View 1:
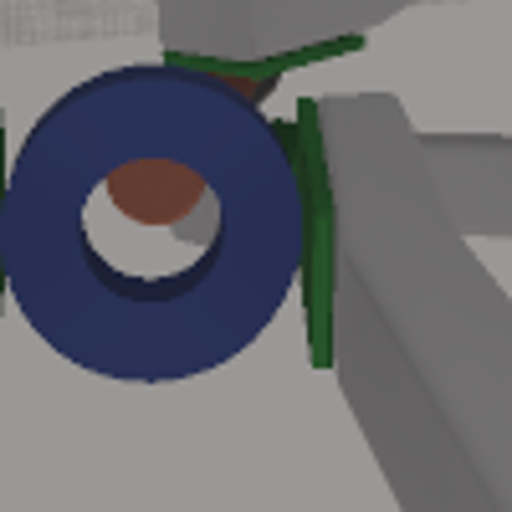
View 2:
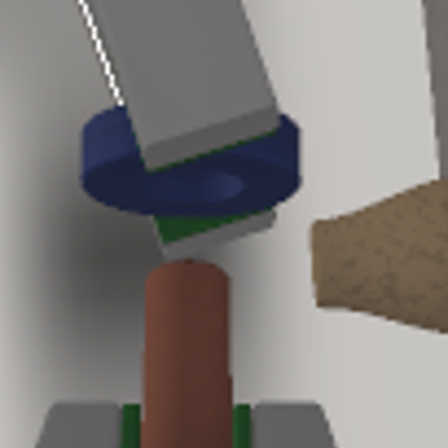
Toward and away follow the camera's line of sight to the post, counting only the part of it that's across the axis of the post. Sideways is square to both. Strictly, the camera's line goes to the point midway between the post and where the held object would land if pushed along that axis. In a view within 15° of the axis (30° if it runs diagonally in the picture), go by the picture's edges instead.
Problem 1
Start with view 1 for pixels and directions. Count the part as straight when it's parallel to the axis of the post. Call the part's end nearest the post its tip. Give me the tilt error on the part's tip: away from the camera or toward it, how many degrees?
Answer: Away from the camera, 6°
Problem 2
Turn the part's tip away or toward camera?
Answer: toward
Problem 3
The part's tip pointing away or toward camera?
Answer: away
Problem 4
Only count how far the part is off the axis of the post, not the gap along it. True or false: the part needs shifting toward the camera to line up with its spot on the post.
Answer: False
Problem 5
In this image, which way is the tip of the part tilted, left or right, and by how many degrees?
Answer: Left, 9 degrees
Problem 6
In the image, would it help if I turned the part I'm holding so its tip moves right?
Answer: Yes
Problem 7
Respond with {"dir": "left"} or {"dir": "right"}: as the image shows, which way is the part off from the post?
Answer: {"dir": "right"}
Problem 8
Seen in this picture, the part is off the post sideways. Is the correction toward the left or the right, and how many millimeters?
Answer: Toward the left, 1.2 mm
